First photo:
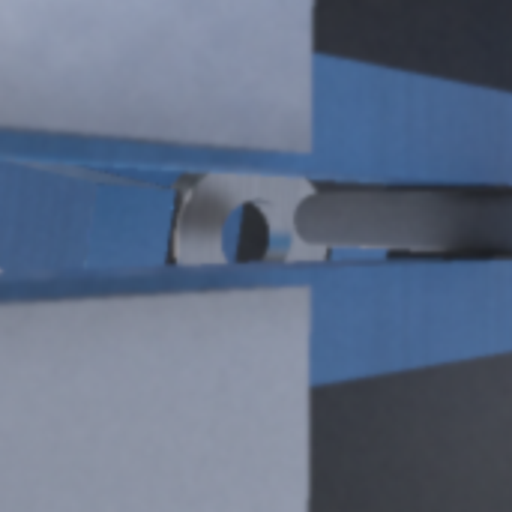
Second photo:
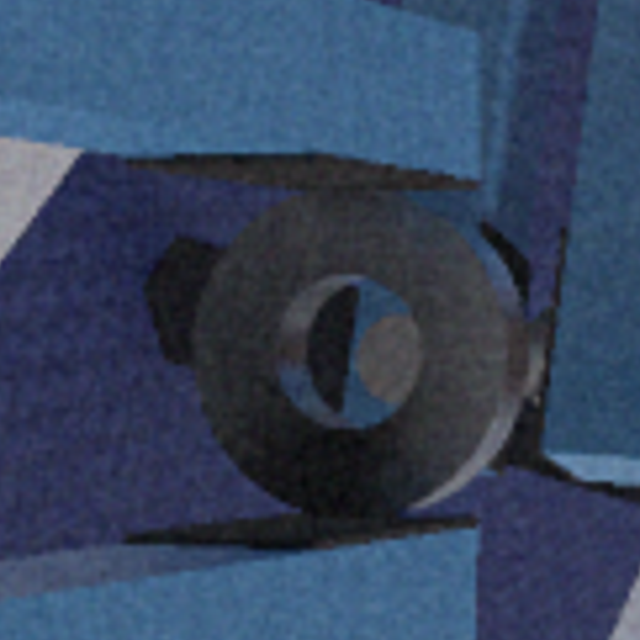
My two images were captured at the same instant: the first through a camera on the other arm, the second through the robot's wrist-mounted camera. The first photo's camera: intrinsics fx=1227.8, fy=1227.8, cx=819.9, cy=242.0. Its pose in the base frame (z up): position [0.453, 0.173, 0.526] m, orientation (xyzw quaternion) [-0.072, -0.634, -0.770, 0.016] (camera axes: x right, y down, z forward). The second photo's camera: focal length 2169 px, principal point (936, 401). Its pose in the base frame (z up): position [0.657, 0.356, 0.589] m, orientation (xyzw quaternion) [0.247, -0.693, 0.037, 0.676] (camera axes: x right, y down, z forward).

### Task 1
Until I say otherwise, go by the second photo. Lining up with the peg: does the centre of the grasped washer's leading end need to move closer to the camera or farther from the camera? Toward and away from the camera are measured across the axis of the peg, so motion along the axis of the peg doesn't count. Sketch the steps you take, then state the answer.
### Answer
The second photo: leading end at (376, 352), peg at (400, 359)
The first photo: leading end at (257, 238), peg at (316, 219)
Let g be the gap along the axis, d the offset away from the second photo's camera, and s the offset downward in the second photo
s ≈ -0.4 mm
In the second photo it looks 1.5 mm out along the axis: 0.37 g + 0.93 d = 1.5
In the first photo it looks 6.5 mm out along the axis: 0.61 g - 0.04 d - 0.79 s = 6.5
Solving: g = 10.0 mm, d = -2.4 mm
Final answer: Farther
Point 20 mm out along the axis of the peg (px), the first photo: (209, 218)
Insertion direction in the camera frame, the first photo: [0.86, 0.02, -0.50]
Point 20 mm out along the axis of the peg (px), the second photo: (270, 359)
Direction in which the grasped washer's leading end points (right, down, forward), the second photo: [0.17, -0.02, 0.99]
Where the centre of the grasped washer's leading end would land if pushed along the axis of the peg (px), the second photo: (434, 353)
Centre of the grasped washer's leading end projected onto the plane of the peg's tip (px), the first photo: (312, 240)
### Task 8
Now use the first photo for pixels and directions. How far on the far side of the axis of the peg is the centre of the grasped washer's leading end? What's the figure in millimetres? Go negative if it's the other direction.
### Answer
-0.5
